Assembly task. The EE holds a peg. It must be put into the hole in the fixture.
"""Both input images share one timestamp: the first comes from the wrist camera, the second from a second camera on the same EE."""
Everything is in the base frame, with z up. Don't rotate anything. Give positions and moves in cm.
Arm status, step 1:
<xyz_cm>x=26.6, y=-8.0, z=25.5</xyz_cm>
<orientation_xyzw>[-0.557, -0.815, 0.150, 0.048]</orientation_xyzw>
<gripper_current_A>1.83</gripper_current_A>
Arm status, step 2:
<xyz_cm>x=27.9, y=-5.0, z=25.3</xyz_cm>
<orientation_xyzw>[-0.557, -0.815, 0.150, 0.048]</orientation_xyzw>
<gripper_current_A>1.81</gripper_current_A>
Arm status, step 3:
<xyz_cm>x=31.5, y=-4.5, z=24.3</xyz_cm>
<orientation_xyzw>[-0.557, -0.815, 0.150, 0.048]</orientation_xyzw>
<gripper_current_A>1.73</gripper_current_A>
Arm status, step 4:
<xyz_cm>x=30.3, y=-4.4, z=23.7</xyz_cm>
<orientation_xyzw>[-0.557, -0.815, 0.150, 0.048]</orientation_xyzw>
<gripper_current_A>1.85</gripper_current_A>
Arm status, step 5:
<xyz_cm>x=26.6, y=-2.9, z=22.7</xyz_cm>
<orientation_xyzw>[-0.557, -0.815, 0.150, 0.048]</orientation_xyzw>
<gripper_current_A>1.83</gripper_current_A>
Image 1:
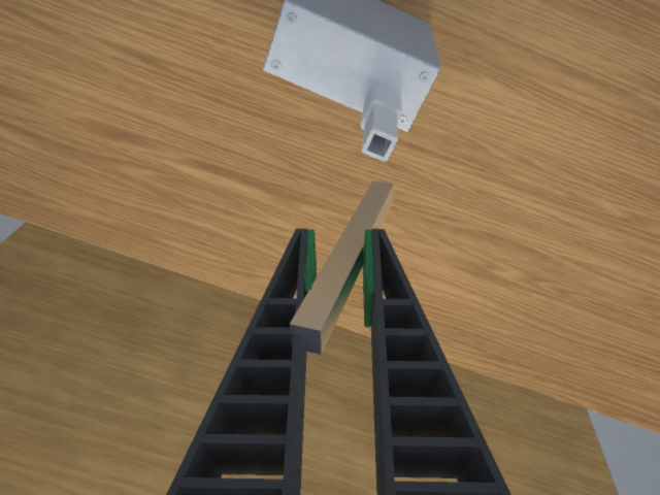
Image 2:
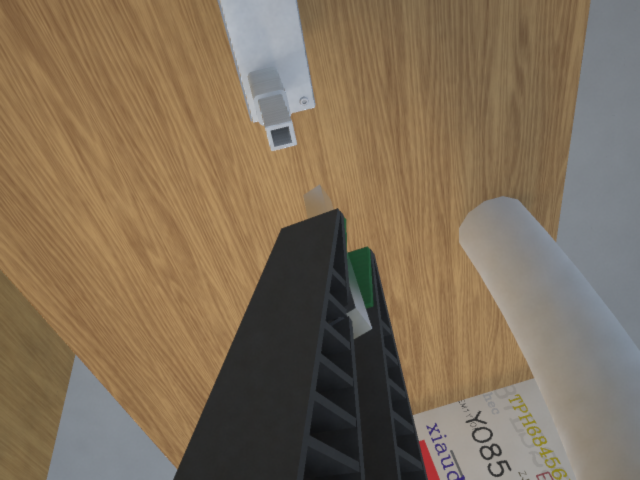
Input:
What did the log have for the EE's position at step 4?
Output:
x=30.3, y=-4.4, z=23.7

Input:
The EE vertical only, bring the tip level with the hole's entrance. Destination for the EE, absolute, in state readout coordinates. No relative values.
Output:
x=26.6, y=-2.9, z=17.7
